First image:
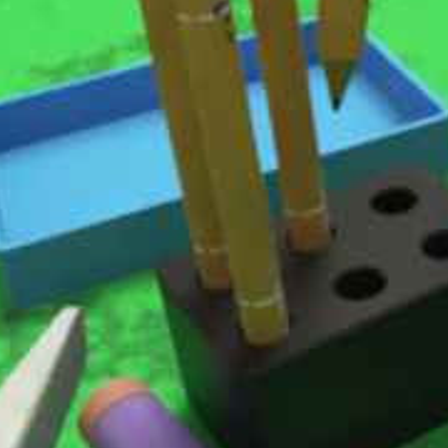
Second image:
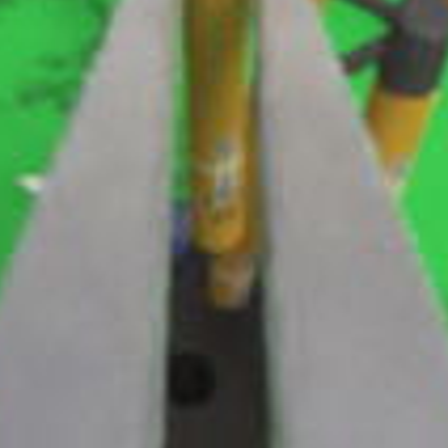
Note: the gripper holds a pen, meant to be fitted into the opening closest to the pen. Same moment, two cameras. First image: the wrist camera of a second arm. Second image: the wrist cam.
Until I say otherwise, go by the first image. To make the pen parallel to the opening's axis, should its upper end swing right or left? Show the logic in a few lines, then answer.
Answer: Lower end at x=335, y=110
10 mm back along its center line: x=339, y=62
If it were straight, that would be at x=329, y=63
The difference has a component of 10.1 px right
At about 5.43 px/mm, that's 10.1 / 5.43 = 1.9 mm
Its upper end leans asin(1.9 / 10) = 11° that way, so its lower end points left
Answer: left
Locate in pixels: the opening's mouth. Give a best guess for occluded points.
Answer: x=359, y=282
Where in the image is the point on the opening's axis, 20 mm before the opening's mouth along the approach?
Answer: x=348, y=202
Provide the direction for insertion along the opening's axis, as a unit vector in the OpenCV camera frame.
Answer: [0.11, 0.85, 0.51]
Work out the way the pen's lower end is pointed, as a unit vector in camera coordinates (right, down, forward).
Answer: [-0.07, 0.87, 0.48]
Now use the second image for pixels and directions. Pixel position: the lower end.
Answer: x=215, y=256
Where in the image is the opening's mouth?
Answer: x=187, y=376
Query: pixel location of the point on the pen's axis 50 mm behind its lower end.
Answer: x=215, y=108
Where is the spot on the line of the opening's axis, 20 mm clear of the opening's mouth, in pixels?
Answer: x=200, y=320
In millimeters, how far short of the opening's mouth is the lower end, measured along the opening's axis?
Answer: 40.7 mm
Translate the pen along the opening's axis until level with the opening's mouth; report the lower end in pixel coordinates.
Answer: x=188, y=377
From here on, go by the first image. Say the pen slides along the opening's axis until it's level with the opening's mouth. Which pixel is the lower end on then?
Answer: x=359, y=282
